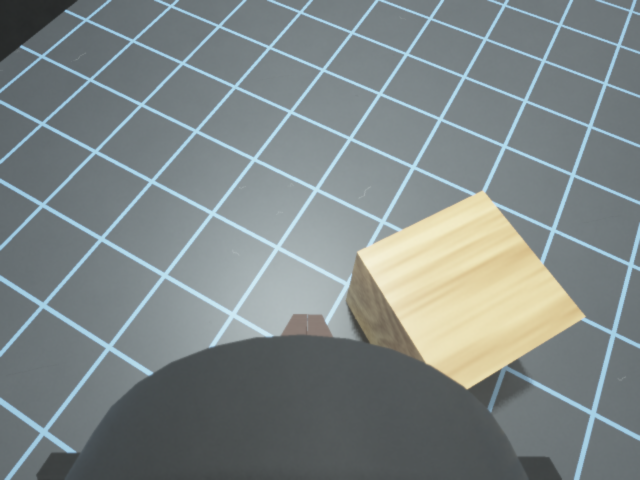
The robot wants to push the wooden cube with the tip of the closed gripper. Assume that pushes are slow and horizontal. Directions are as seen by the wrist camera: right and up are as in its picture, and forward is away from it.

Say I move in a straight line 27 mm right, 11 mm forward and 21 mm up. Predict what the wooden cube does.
It slides, and turns clockwise by about 15° (seen from above).

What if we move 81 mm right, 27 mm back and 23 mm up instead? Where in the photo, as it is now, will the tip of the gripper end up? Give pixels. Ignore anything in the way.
(607, 267)

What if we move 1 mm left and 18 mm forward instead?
(307, 322)

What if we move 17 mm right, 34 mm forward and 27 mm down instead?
(352, 378)
